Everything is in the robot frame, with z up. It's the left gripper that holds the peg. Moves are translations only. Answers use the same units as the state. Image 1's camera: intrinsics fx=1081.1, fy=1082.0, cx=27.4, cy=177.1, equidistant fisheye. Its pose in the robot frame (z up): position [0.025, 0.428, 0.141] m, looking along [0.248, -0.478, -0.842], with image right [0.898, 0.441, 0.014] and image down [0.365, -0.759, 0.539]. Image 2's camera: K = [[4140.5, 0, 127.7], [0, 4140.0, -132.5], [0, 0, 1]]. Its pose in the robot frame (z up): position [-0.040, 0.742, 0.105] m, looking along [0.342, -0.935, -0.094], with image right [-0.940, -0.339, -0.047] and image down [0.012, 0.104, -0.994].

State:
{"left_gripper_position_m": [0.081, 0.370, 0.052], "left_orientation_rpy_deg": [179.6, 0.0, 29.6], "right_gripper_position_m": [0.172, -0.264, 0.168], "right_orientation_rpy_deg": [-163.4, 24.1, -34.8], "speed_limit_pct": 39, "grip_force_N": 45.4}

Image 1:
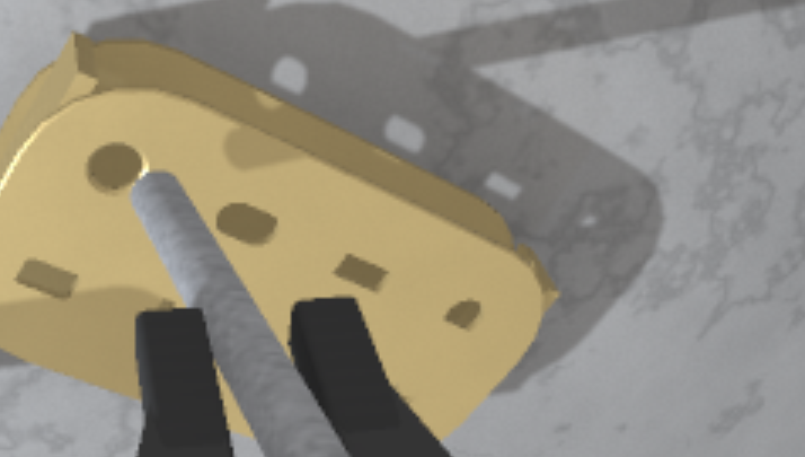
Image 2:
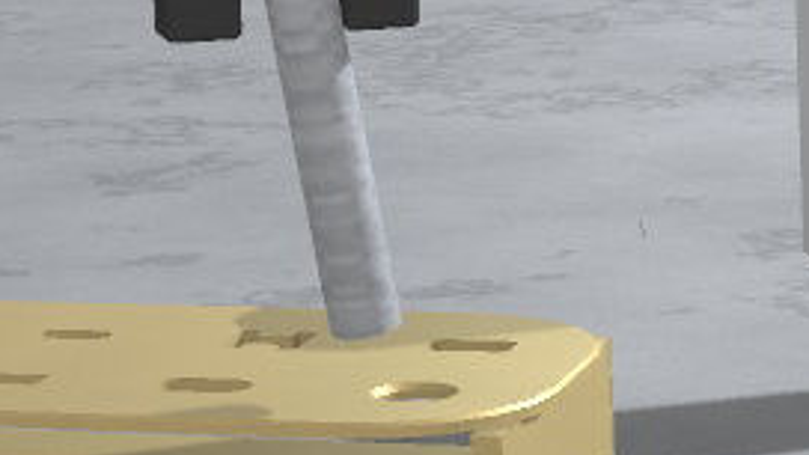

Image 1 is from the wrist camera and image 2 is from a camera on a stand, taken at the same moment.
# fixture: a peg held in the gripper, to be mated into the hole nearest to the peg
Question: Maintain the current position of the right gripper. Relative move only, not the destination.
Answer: [0.000, 0.000, 0.000]
